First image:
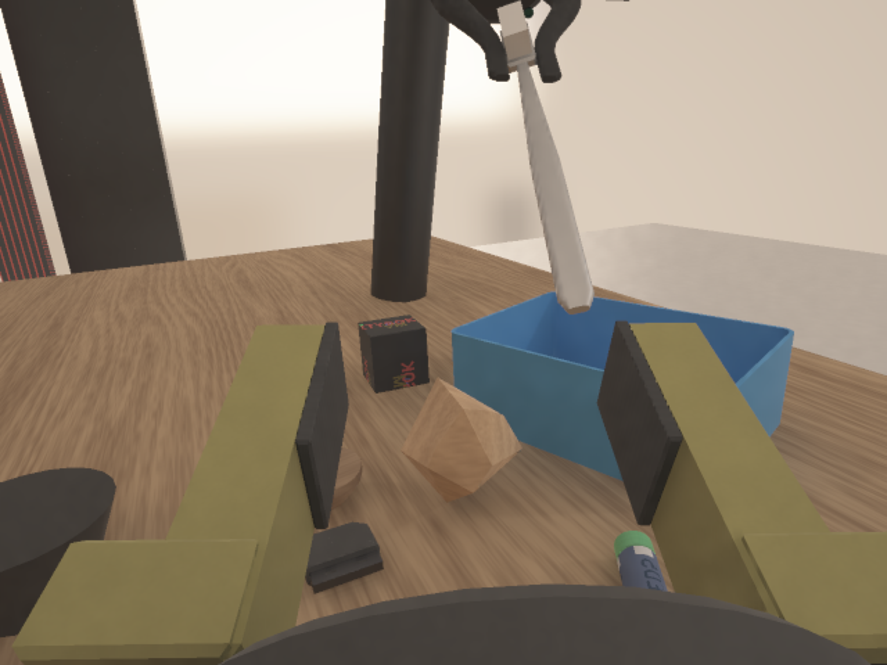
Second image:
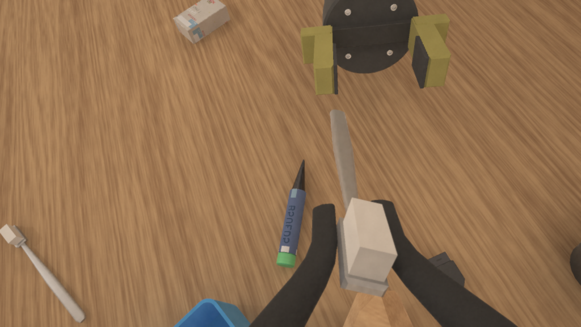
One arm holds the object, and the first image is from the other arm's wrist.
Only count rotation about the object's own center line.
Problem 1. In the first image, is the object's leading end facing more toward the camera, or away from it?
toward
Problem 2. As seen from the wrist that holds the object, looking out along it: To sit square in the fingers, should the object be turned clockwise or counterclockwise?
counterclockwise
